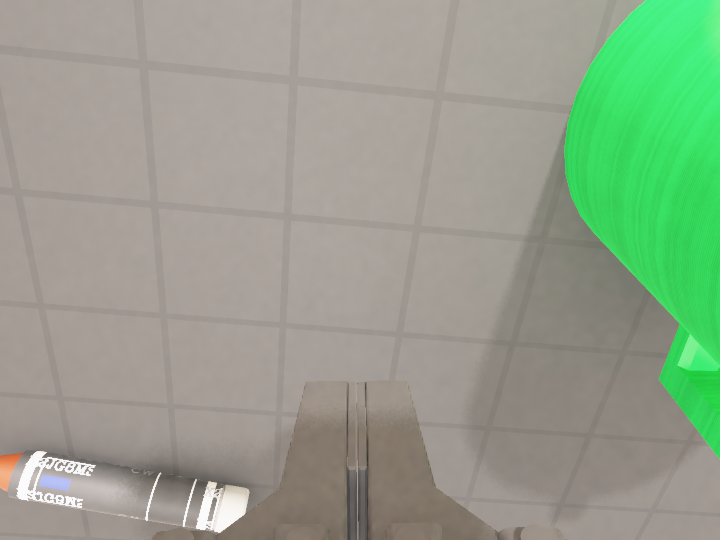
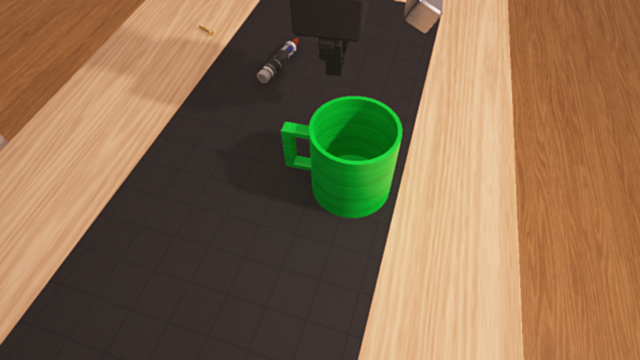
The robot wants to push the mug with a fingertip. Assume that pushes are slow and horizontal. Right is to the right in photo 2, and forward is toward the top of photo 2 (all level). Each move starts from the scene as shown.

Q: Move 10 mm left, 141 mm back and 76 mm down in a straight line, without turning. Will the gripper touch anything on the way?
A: Yes.

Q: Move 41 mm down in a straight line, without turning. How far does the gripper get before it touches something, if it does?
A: All the way

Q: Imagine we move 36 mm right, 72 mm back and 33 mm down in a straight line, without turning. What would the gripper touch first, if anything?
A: The mug
